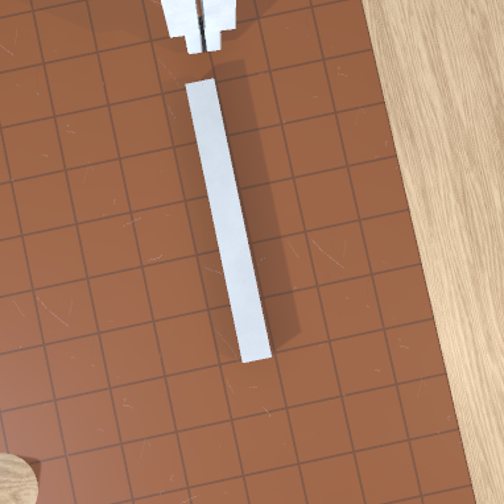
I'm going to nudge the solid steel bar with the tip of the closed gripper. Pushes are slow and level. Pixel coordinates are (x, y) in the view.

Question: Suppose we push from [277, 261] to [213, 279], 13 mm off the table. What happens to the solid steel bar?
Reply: It slides, and turns clockwise by about 25° (seen from above).
